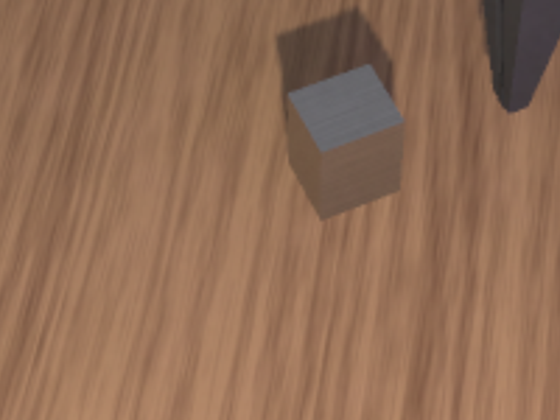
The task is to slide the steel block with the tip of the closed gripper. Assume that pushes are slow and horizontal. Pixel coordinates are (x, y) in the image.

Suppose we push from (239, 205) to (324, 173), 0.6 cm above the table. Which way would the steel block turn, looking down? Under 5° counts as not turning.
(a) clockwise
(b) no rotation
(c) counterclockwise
b
